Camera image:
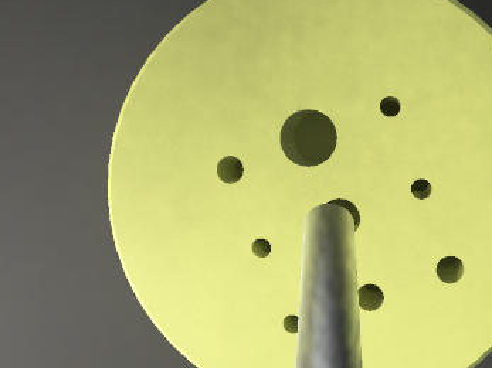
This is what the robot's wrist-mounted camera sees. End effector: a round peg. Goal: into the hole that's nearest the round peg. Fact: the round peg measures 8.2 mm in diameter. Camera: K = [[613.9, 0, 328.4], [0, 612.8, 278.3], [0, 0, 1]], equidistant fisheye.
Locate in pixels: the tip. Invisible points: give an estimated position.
(328, 224)
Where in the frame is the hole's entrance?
(339, 218)
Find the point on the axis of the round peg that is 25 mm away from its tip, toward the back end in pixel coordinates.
(328, 332)
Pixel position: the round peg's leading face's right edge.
(354, 223)
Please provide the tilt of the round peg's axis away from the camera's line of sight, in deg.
34°
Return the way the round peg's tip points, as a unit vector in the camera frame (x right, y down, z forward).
[0.00, -0.63, 0.78]
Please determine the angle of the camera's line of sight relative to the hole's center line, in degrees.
10°
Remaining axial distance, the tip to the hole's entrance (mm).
Can't tell exactly when looking along the axis: roughly 22 to 36 mm. A look from the side would help.
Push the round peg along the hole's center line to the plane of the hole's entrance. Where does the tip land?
(344, 205)
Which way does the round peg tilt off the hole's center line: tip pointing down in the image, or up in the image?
Up
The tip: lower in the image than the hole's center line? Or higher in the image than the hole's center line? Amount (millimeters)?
Higher, 2.9 mm
